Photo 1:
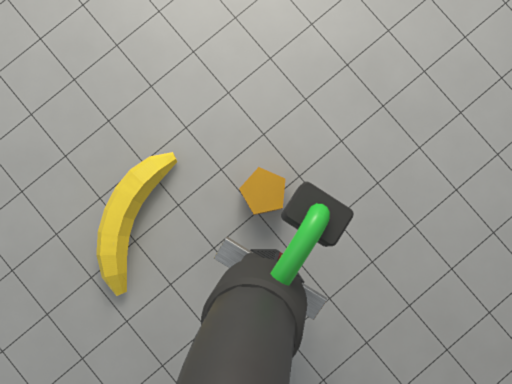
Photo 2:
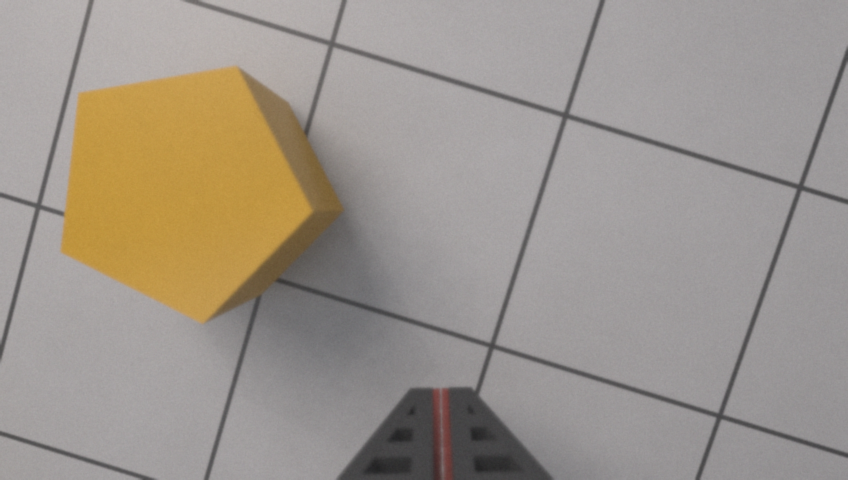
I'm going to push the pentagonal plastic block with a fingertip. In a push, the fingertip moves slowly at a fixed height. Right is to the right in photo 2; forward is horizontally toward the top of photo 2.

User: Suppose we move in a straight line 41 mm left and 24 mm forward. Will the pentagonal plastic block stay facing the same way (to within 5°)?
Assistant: No.

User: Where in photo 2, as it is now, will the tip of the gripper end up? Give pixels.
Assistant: [218, 283]

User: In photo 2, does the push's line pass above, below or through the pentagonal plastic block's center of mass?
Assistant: Below it

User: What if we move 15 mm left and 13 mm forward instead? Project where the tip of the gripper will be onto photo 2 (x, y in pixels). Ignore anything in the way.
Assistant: [356, 346]
